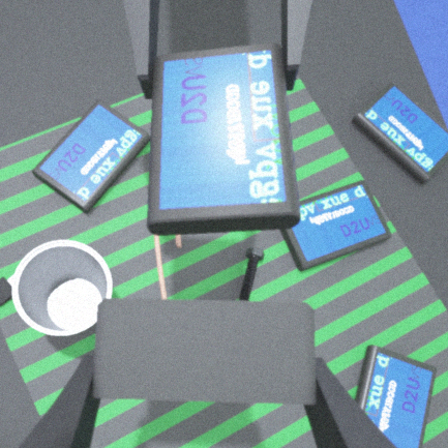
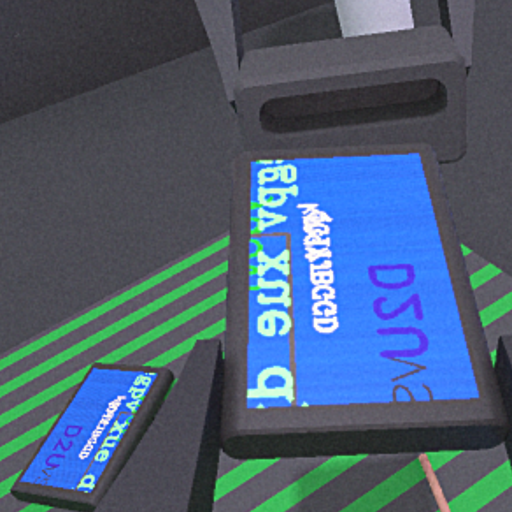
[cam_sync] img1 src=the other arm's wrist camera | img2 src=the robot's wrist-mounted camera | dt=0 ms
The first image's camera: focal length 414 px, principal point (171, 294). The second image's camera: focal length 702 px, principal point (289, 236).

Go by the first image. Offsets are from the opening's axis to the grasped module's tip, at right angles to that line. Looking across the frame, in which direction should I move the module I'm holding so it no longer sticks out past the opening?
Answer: To the left.

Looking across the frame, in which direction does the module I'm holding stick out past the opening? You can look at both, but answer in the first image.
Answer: To the right.

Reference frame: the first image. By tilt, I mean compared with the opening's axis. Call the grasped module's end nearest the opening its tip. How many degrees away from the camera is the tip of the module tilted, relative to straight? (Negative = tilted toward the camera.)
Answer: -15°

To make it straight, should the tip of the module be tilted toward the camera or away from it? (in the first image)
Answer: The tip should be tilted 15° away from the camera.

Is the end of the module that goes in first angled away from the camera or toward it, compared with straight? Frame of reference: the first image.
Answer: toward

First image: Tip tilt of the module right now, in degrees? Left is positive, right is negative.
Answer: -2°

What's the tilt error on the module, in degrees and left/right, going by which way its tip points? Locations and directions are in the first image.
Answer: 2° right

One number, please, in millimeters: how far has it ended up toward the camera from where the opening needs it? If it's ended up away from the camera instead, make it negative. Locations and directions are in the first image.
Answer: -3.4 mm

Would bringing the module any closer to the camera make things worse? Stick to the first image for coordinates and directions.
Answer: No
